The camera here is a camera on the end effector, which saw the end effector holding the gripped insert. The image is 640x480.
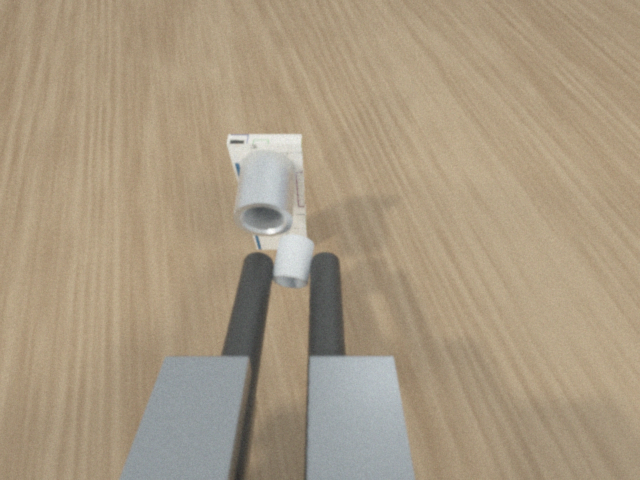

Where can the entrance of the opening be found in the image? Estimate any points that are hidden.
(263, 220)
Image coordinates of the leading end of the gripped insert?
(296, 243)
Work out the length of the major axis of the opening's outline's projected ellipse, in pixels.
42
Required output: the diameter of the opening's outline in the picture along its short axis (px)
23
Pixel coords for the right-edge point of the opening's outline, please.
(283, 222)
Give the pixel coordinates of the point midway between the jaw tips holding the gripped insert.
(292, 265)
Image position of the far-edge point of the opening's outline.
(263, 231)
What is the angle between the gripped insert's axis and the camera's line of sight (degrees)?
64
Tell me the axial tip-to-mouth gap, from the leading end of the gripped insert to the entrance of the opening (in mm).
2.6
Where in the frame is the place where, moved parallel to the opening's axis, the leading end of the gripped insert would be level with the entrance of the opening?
(296, 237)
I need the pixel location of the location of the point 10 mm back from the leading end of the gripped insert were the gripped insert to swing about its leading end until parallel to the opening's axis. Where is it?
(295, 266)
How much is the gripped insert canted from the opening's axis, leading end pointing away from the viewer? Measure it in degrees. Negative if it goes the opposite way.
-5
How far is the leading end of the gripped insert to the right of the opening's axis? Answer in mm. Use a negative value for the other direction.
12.5
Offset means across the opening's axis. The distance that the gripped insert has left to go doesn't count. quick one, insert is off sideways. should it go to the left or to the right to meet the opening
to the left
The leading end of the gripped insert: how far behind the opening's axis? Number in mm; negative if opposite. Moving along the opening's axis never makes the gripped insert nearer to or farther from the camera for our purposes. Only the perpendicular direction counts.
9.3
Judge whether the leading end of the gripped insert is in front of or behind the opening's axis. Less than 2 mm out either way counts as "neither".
behind
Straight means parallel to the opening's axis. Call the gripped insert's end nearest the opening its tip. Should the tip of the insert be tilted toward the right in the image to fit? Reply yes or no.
no
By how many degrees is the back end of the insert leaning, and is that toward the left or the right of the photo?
7°, toward the left.
